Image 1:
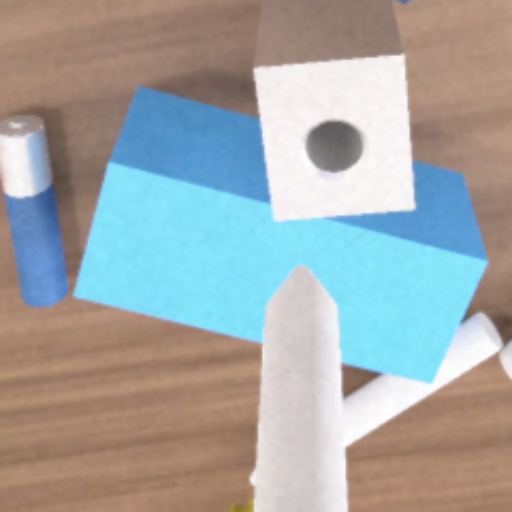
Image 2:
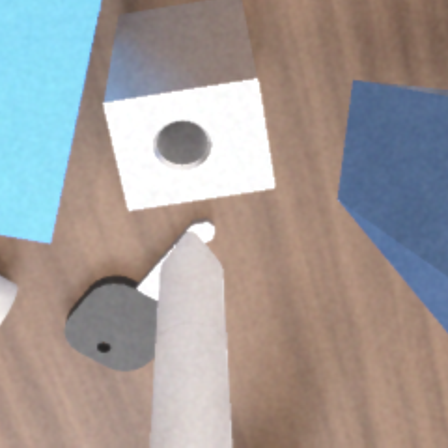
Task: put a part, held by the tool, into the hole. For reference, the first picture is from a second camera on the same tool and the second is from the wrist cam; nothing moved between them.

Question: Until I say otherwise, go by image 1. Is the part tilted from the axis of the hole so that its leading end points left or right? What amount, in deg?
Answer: 0°
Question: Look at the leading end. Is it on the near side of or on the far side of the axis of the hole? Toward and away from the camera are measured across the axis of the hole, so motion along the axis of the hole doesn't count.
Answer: Near side
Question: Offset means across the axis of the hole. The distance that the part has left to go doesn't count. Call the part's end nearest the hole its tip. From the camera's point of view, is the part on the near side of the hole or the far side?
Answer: The near side.
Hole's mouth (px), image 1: (334, 149)
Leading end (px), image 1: (301, 272)
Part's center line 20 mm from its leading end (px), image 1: (301, 384)
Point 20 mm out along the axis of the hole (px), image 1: (337, 217)
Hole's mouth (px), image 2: (182, 145)
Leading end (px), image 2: (191, 236)
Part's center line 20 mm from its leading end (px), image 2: (191, 334)
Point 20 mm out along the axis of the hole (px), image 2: (183, 207)
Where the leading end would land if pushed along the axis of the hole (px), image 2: (187, 121)
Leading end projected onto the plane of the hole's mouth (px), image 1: (303, 142)
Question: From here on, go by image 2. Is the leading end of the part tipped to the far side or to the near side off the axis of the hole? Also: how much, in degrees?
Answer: 0°
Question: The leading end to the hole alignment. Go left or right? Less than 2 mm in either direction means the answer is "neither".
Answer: neither
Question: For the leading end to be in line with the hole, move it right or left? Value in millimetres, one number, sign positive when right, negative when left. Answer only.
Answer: -1
